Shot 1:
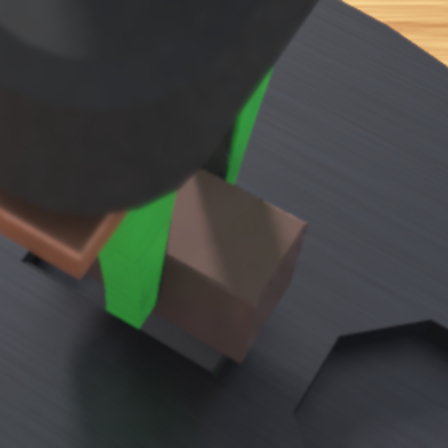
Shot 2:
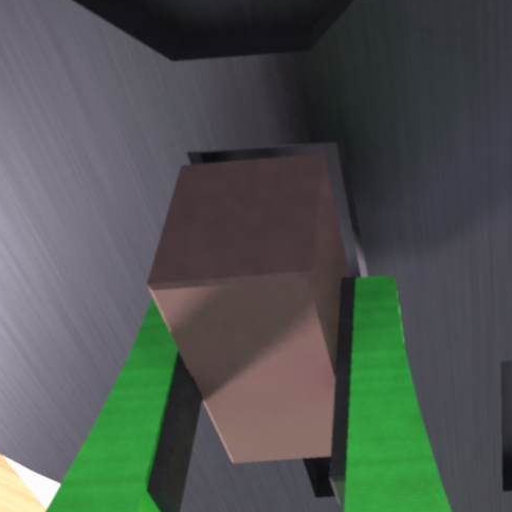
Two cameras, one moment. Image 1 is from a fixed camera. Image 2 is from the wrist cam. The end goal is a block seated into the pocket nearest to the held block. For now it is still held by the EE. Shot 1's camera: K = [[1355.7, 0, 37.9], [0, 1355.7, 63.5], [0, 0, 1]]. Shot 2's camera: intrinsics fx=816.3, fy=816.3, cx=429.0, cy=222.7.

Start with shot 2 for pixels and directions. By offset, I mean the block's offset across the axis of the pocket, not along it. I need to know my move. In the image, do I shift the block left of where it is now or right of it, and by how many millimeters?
Right of it, 1.5 mm
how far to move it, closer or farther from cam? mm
farther, 5.5 mm
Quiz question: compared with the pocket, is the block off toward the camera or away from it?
Toward it
